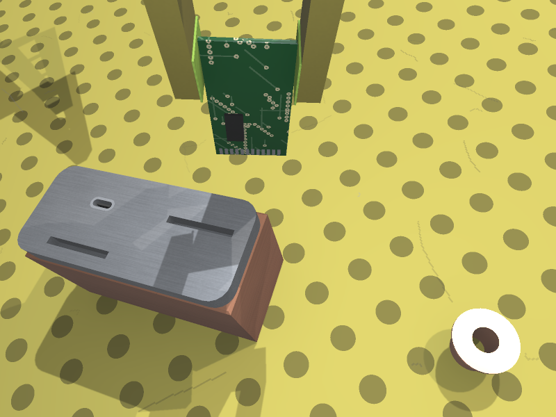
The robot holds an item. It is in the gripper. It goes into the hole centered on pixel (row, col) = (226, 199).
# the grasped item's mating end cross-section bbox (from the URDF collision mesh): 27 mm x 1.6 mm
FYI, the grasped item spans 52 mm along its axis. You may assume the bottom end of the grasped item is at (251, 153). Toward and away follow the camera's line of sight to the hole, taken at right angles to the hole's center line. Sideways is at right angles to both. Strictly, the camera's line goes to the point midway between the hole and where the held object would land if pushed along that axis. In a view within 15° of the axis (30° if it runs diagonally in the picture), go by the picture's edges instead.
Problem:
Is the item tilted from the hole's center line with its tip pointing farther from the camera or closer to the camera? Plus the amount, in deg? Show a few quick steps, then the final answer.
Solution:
Tip at (251, 153)
50 mm back along its center line: (248, 47)
If it were straight, that would be at (214, 43)
The difference has a component of 14.1 px closer to the camera
At about 2.39 px/mm, that's 14.1 / 2.39 = 5.9 mm
Its rear end leans asin(5.9 / 50) = 7° that way, so its tip points farther from the camera
Final answer: 7° farther
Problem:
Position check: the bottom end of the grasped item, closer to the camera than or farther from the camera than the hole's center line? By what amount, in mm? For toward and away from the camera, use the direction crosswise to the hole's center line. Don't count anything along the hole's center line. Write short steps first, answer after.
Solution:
Tip at (251, 153), hole at (199, 226)
Gap along the axis ≈ 11.1 mm
Pushed straight in, it lands at (257, 170)
Its miss has a component of 25.7 px farther from the camera
Scale that way ≈ 2.05 px/mm
Offset = 25.7 / 2.05 = 12.5 mm
Final answer: 12.5 mm farther
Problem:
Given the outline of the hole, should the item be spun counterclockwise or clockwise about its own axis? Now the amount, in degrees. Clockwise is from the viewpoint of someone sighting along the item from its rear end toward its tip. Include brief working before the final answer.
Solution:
Across its tip, its midline runs from (216, 152) to (286, 154)
Matched to the hole, that would run from (218, 144) to (284, 163)
So it's rolled about 18° counterclockwise
Final answer: 18° clockwise
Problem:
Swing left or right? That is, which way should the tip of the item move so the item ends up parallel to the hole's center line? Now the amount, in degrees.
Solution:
9° right
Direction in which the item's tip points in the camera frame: [-0.06, 0.45, 0.89]
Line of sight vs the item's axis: 35°
